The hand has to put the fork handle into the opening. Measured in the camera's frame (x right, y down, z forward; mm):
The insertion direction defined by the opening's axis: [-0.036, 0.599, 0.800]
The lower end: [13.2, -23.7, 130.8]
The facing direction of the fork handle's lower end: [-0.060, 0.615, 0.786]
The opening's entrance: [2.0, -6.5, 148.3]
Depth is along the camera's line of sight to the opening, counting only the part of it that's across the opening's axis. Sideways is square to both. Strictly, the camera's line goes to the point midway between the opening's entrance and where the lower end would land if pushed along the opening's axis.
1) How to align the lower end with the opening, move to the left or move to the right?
left
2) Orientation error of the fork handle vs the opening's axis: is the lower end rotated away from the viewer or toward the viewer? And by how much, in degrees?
1 deg toward
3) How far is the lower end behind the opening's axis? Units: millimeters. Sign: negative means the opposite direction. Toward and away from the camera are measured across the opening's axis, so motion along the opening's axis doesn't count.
+4.5
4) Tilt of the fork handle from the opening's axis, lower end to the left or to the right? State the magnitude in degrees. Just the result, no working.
1 deg left
